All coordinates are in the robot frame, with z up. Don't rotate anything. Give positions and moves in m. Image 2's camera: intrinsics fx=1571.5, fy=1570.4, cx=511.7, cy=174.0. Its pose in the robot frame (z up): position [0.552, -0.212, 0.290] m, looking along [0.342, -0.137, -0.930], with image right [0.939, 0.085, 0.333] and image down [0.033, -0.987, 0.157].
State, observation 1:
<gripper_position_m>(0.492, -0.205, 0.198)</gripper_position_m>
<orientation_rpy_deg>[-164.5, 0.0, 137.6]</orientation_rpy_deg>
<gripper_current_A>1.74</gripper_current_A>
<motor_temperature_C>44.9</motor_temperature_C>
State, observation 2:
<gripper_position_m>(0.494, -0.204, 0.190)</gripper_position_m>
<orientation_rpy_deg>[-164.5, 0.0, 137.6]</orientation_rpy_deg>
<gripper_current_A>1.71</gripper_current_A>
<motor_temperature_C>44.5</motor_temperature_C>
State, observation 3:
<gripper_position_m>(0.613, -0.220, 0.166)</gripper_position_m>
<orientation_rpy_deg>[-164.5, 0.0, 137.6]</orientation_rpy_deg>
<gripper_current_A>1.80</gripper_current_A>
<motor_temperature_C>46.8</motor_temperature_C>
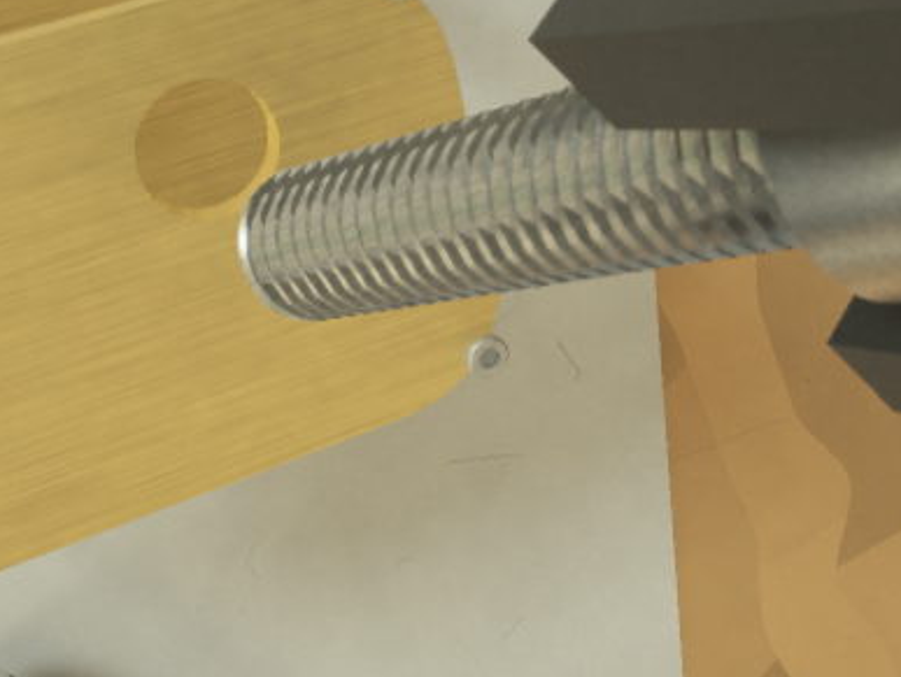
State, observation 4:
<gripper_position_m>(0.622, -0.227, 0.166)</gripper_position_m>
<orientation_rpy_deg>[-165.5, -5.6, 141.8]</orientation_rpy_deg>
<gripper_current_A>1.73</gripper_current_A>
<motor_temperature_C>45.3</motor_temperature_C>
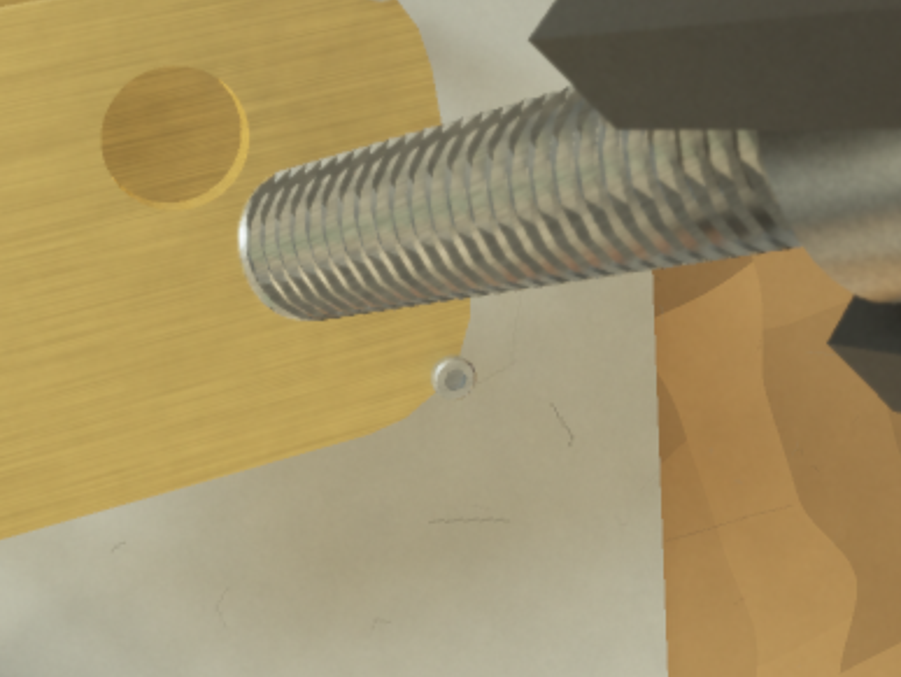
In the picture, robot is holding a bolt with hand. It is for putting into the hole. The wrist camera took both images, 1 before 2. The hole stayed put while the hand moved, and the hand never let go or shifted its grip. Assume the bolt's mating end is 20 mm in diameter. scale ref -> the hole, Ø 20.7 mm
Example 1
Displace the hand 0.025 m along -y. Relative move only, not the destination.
(0.000, -0.025, 0.000)

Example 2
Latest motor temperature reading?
45.3 C

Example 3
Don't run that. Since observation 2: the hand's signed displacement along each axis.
(0.128, -0.023, -0.024)
